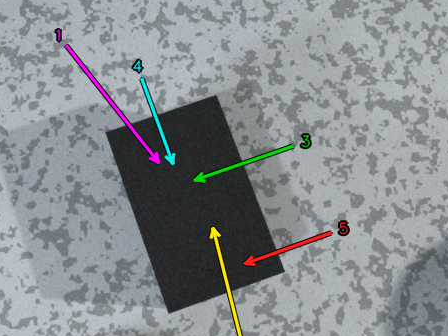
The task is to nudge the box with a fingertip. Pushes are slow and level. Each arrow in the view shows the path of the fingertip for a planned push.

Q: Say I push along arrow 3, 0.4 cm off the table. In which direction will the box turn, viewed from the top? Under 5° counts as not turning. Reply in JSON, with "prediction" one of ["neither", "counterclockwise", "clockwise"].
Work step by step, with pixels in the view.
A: The push goes from (292, 146) to (195, 179).
In the view, it goes mostly left.
The center of mass is at (190, 208). Projected to the push's height, it's at (188, 213).
The push's line passes above the center of mass.
Pushing left, above the center of mass, turns it counterclockwise.
Answer: {"prediction": "counterclockwise"}
